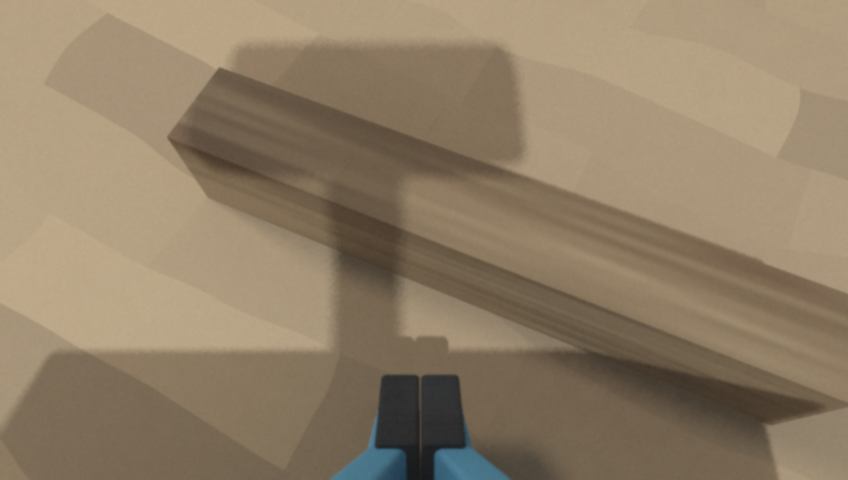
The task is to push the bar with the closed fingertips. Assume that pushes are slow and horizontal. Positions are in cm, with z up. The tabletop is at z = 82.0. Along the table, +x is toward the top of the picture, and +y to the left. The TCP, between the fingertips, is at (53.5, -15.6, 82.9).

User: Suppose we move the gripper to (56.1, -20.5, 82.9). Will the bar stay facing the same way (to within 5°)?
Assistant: No.

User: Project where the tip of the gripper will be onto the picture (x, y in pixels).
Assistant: (642, 290)
